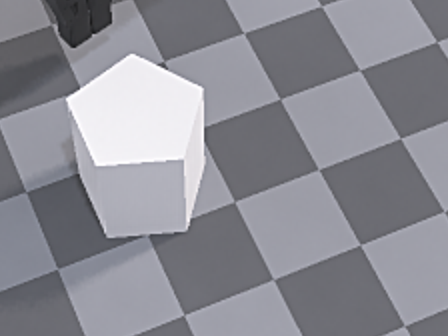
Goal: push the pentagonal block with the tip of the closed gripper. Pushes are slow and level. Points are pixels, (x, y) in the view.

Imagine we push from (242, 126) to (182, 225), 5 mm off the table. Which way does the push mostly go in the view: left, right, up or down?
down

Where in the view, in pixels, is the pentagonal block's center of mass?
(140, 151)

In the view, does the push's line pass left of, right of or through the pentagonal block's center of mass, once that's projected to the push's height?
Right of it

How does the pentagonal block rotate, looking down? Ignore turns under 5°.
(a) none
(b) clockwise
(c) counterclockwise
b
